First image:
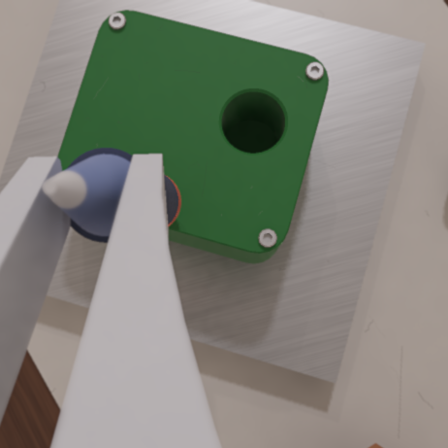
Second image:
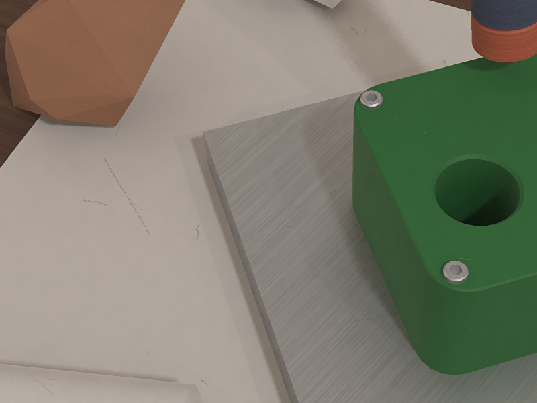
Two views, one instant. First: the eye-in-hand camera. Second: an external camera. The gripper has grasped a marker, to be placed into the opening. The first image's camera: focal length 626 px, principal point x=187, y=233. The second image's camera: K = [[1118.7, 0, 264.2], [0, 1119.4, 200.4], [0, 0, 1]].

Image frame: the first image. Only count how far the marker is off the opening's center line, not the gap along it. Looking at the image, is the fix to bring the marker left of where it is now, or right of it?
The fix is to bring it right.

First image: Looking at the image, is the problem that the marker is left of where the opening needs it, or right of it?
It's left of it.

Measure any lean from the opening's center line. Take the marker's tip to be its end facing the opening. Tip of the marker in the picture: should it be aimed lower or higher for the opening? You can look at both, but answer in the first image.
lower

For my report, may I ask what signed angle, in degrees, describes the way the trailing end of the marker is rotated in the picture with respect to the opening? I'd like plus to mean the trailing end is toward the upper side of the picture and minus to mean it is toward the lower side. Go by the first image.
-9°

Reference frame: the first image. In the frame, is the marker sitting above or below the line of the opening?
Below

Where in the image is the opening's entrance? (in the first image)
x=253, y=121

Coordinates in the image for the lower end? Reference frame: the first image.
x=151, y=201

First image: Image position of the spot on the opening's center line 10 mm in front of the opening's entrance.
x=254, y=111

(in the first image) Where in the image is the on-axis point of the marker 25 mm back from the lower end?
x=139, y=200

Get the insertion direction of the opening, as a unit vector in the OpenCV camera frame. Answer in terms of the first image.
[0.07, 0.13, 0.99]

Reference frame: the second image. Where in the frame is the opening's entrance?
x=477, y=189

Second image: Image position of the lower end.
x=507, y=43

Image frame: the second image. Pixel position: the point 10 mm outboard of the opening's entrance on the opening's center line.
x=481, y=162

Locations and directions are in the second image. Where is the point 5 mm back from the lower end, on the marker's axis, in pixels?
x=507, y=27

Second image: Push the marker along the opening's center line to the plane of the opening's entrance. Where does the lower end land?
x=503, y=67

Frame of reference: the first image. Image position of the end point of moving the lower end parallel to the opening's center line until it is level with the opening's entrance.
x=155, y=206

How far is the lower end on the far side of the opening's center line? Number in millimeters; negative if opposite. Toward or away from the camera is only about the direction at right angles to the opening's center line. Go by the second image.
40.2

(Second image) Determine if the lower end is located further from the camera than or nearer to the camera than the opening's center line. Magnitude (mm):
40.2 mm further
